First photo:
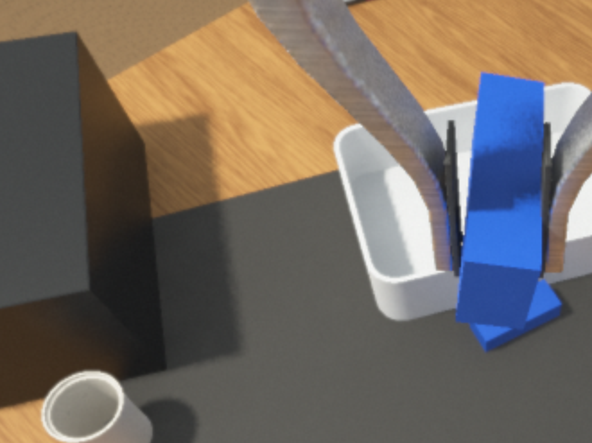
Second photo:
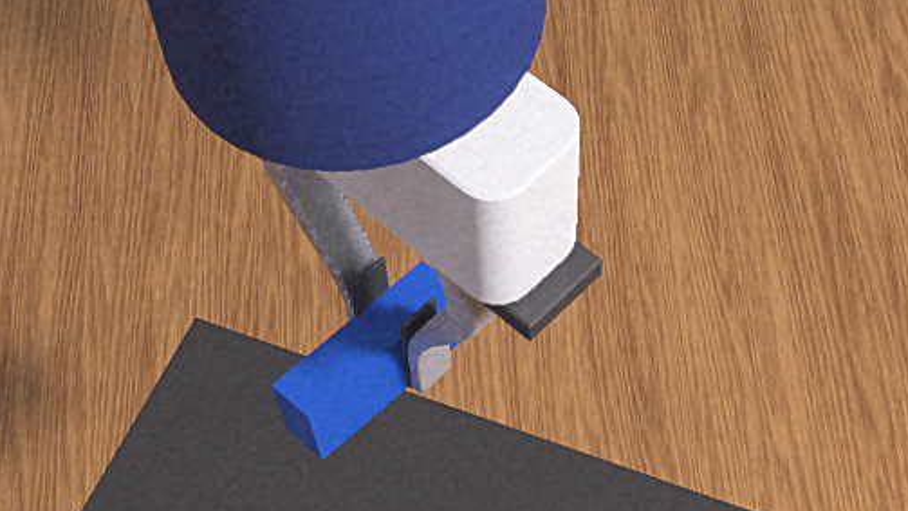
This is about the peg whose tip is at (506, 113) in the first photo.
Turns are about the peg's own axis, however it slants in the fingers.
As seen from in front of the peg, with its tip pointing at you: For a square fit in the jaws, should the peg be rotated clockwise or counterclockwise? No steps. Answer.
Clockwise
